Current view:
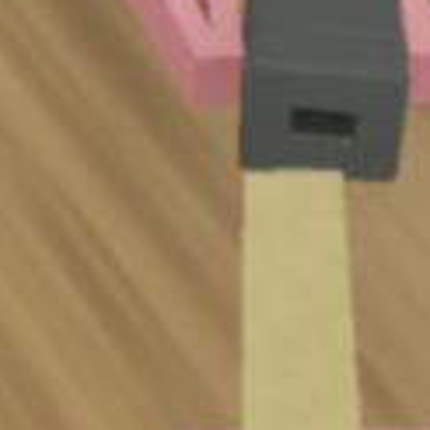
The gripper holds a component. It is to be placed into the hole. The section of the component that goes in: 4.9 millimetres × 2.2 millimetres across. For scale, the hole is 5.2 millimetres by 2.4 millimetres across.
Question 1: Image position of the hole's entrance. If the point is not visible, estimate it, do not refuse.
[322, 125]
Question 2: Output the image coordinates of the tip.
[292, 176]
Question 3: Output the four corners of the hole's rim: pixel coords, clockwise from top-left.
[292, 109], [355, 115], [352, 140], [290, 134]
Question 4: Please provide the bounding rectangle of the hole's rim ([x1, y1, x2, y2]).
[290, 109, 355, 140]
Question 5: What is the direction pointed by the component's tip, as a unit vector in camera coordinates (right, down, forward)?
[0.03, -0.36, 0.93]
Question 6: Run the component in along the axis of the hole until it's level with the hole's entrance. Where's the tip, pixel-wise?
[292, 109]
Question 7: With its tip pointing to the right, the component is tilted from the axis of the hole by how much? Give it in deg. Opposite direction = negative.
-1
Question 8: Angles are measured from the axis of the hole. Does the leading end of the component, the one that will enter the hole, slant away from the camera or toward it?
away
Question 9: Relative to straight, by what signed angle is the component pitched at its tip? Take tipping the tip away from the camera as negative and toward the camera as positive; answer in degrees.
-3°
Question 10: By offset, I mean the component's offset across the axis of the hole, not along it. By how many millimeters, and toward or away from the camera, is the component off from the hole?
1.5 mm toward the camera.
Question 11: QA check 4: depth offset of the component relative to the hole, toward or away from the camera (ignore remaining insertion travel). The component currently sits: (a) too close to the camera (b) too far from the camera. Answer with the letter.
a
